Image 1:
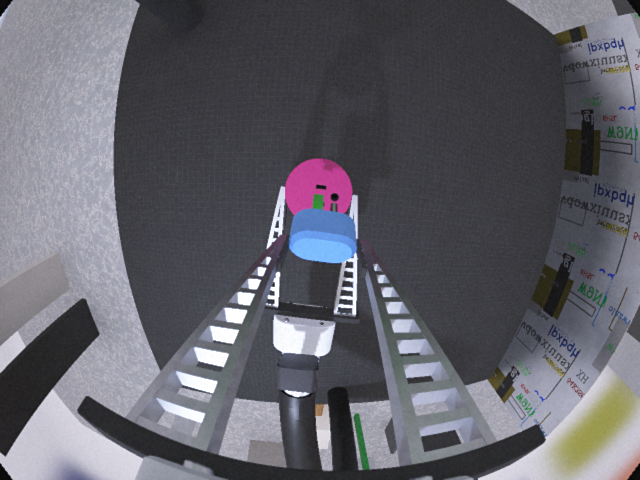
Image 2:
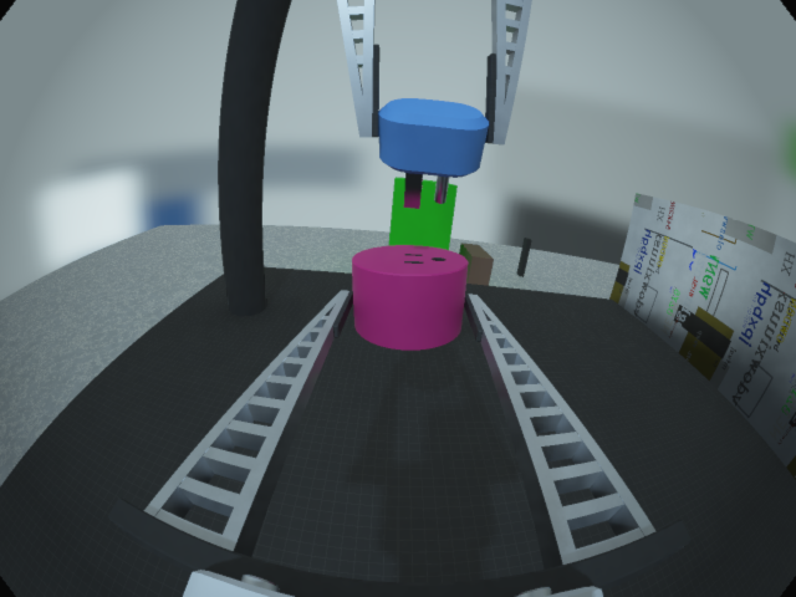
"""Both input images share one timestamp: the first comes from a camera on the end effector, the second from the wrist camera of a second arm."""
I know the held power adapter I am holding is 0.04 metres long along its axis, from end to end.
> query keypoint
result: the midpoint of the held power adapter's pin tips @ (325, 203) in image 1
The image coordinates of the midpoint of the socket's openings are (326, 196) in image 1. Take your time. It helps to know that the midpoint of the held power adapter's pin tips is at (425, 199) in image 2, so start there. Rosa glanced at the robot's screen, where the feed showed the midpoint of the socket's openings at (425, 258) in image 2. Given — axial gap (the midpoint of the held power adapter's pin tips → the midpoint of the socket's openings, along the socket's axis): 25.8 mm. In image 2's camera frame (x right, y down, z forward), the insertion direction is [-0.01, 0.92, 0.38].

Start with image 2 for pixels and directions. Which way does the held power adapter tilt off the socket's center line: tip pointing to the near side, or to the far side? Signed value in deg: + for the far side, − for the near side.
32
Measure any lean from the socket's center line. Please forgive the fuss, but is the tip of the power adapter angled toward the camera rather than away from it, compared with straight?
No
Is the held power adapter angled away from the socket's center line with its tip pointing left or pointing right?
Left
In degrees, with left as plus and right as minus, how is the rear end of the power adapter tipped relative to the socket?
-4°
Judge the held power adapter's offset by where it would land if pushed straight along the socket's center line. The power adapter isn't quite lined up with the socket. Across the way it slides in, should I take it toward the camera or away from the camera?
away
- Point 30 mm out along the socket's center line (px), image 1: (326, 201)
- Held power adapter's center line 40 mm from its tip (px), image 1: (322, 251)
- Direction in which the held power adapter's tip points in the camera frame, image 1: [0.05, -0.75, 0.66]
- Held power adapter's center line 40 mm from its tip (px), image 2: (434, 107)
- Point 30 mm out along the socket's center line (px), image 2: (427, 189)
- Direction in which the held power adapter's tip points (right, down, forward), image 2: [-0.02, 0.58, 0.81]
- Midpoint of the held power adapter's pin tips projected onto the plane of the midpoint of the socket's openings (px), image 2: (423, 260)
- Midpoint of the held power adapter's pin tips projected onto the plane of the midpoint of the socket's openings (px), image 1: (325, 199)
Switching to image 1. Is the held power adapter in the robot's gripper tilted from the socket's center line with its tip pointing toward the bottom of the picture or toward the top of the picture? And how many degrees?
Up, 32°
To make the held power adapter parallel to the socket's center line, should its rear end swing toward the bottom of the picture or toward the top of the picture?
Up
